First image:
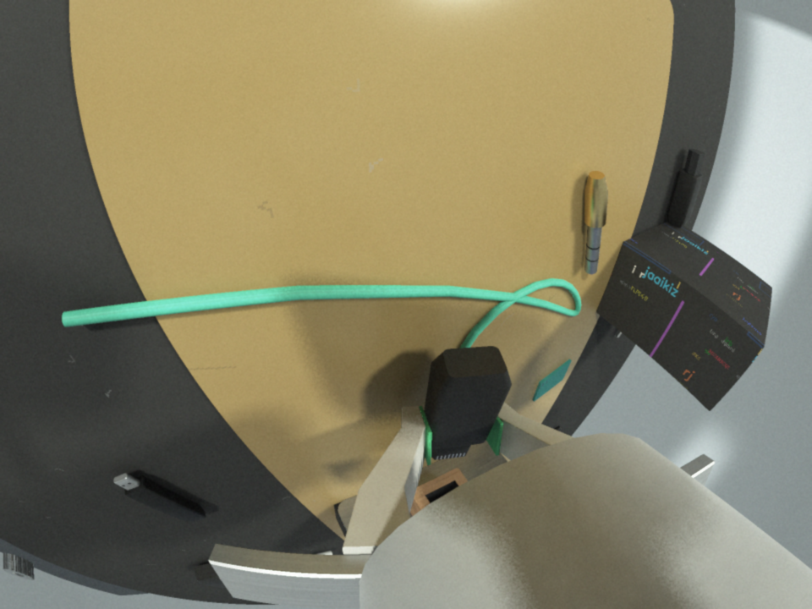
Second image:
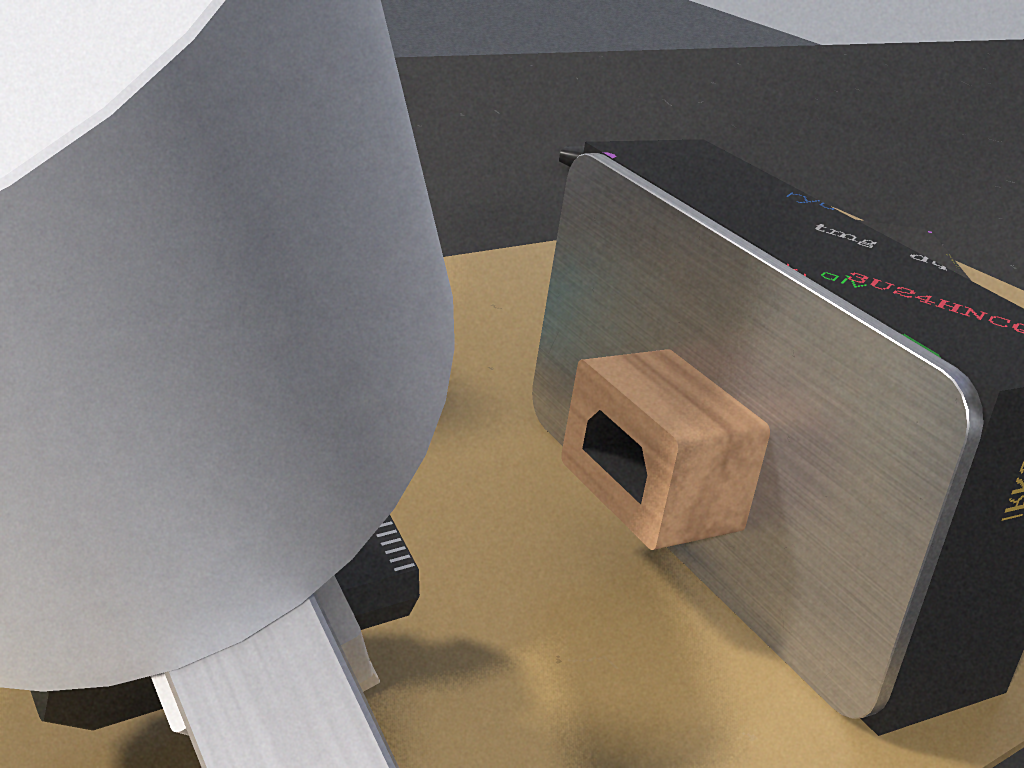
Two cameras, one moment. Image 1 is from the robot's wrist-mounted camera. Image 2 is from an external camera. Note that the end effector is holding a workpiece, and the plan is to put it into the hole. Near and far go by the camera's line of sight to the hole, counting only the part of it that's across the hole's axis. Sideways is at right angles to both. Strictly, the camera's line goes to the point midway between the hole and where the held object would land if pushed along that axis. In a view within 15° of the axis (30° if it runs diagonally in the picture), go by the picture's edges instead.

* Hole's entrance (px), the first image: [445, 494]
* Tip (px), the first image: [448, 449]
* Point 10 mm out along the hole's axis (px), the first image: [449, 488]
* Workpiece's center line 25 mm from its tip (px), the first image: [457, 418]
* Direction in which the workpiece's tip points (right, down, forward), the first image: [-0.04, 0.79, 0.61]
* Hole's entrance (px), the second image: [615, 452]
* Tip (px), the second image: [393, 550]
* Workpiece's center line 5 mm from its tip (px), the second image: [365, 558]
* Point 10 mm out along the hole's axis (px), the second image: [567, 460]
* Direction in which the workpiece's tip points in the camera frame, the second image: [0.82, -0.16, 0.56]
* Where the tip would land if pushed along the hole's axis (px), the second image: [625, 506]
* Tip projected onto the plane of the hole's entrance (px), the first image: [428, 487]
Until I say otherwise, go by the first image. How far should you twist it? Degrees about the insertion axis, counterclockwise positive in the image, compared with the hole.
+22
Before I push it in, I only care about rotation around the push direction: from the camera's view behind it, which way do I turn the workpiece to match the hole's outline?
Counterclockwise
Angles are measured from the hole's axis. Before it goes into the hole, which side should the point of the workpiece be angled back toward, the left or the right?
It should be angled back toward the left.
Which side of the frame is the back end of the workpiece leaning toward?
Left
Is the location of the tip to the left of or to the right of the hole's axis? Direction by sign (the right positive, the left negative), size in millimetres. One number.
-9.7
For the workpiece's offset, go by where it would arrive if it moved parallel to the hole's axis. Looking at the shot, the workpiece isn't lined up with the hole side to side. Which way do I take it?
Right
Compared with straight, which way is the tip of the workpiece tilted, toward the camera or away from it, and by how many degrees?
Away from the camera, 5°
